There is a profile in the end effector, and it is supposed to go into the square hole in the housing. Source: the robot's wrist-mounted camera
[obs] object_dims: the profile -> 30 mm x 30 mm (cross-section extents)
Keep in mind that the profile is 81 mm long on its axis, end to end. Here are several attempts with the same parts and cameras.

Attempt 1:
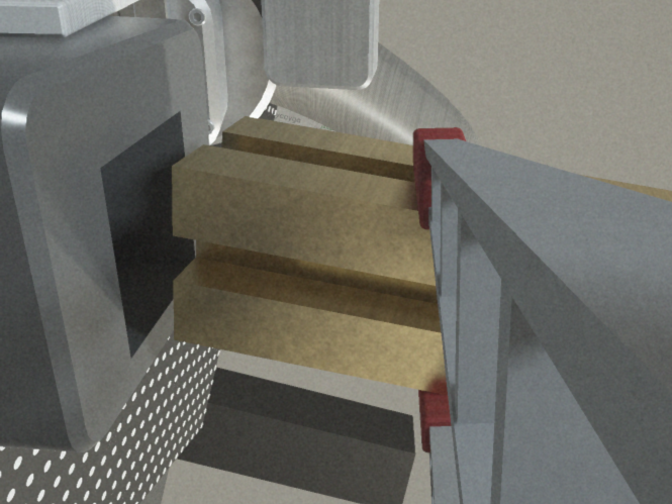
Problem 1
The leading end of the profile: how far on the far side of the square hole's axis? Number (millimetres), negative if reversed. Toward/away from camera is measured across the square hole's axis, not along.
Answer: 2.8
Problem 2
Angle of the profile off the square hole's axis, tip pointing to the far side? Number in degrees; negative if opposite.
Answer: 2.6
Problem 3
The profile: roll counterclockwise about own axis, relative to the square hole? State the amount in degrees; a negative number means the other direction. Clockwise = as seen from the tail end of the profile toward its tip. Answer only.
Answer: -0.4
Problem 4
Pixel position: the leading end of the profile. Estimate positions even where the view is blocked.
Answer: (211, 221)
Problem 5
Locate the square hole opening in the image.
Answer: (157, 226)
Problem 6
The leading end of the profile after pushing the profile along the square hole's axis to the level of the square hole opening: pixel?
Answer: (164, 218)

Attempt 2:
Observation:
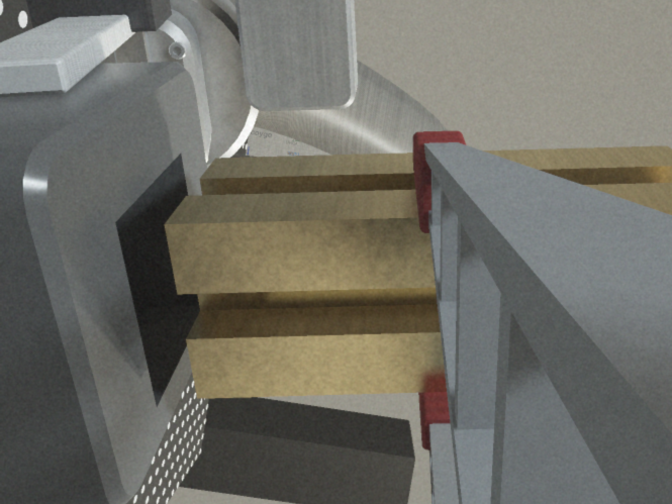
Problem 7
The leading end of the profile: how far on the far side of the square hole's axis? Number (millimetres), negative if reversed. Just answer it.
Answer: 0.0
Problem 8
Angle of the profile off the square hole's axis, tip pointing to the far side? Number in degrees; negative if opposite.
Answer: 0.0
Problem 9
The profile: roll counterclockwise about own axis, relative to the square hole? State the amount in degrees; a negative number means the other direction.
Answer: 0.0
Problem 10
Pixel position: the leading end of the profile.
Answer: (206, 270)
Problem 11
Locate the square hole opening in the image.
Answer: (169, 271)
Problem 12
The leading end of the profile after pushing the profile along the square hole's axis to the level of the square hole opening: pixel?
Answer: (169, 271)

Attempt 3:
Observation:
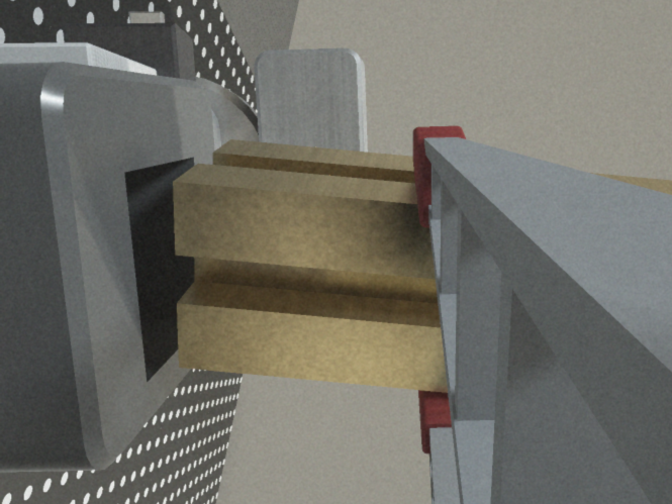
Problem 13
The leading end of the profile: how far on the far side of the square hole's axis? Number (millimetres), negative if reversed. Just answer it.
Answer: -0.5
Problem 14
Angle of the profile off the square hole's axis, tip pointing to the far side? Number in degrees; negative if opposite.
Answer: -0.7
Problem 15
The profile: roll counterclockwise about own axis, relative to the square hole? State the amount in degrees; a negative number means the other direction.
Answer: 8.9
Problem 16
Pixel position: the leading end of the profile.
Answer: (206, 244)
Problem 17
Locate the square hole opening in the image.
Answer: (172, 257)
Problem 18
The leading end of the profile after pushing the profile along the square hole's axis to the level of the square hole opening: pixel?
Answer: (171, 245)

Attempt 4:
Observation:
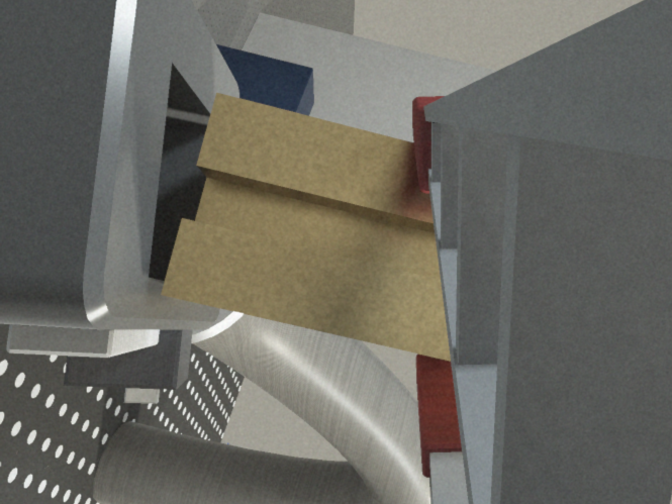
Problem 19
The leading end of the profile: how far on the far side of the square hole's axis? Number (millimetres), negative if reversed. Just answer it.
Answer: -2.7
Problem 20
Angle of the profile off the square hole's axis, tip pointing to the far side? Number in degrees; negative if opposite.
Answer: -2.6
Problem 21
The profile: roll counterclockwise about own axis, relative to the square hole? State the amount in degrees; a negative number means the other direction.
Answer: 0.7
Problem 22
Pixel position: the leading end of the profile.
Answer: (207, 208)
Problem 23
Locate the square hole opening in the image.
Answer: (190, 190)
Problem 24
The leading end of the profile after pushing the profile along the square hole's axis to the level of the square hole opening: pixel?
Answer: (184, 206)

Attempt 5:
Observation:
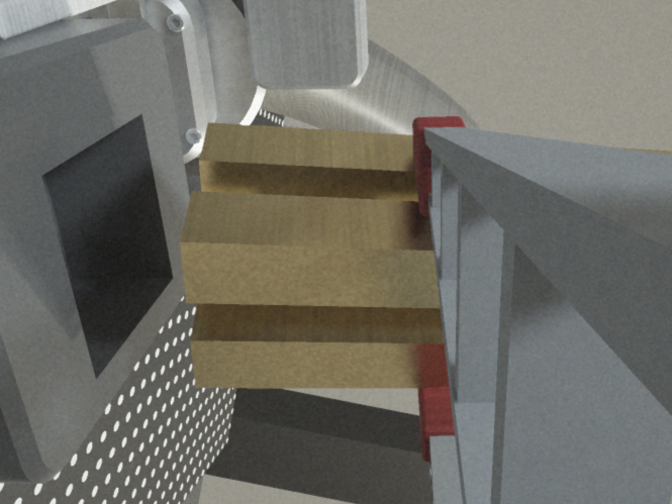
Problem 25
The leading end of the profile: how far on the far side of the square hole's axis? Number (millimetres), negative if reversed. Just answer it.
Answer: 1.0
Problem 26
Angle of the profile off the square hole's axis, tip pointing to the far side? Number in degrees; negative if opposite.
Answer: -12.3
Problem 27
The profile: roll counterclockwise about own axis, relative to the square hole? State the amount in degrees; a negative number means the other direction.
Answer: 15.0
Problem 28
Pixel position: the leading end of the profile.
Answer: (201, 252)
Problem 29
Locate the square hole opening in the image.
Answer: (120, 237)
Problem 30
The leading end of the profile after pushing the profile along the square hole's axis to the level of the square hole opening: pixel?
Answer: (123, 252)
